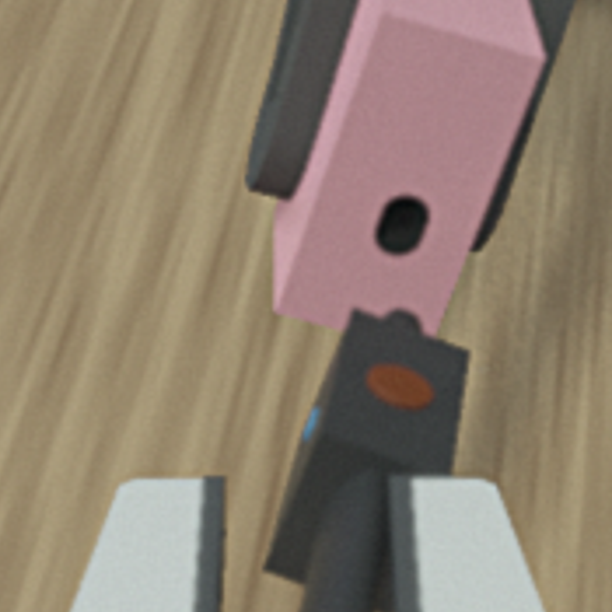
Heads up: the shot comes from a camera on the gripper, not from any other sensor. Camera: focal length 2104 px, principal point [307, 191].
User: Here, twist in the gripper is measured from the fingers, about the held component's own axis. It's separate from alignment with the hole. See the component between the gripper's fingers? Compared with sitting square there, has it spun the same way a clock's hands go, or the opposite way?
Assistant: It has spun the same way as a clock's hands, by 19°.
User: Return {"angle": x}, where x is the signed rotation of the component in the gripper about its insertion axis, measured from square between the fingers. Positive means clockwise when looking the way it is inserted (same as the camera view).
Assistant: {"angle": 19}
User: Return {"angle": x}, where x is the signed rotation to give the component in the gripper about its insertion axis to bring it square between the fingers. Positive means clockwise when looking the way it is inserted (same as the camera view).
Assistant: {"angle": -19}
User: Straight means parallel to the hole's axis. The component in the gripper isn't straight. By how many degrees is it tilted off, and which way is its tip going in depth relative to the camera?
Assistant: 4°, tip away from the camera
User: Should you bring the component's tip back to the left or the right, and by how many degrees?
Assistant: The left, 9°
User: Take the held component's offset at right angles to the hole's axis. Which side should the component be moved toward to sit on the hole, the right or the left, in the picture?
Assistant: right
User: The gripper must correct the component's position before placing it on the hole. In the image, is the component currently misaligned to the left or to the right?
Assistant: To the left
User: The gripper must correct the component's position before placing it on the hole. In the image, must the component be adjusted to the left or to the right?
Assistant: To the right
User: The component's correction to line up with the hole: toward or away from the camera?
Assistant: Toward
